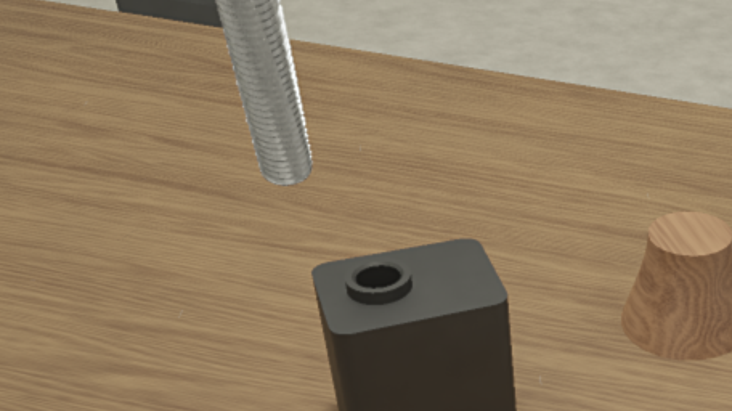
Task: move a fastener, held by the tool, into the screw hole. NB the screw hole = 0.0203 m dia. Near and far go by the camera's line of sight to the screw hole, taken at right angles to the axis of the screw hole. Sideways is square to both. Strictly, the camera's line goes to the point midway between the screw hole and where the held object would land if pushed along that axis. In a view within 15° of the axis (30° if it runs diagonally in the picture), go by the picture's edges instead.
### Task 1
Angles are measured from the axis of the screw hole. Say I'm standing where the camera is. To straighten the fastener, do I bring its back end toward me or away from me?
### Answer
Away
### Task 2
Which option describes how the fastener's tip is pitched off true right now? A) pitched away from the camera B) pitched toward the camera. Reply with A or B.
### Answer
A
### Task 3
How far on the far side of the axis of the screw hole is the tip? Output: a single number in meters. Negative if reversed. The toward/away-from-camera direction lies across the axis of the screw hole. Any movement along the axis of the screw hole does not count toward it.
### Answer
-0.0299
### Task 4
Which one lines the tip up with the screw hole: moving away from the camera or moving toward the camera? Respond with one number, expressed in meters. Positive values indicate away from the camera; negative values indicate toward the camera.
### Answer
0.0299
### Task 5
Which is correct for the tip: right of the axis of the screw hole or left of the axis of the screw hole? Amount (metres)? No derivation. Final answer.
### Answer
left, 0.0286 m
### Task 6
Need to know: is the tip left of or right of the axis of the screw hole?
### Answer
left
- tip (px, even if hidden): (286, 168)
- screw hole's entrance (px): (377, 274)
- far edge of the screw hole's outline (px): (375, 263)
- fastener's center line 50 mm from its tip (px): (266, 78)
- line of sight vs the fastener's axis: 41 degrees
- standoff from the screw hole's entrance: 0.0748 m
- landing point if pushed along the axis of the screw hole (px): (317, 320)
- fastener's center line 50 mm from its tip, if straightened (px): (262, 48)
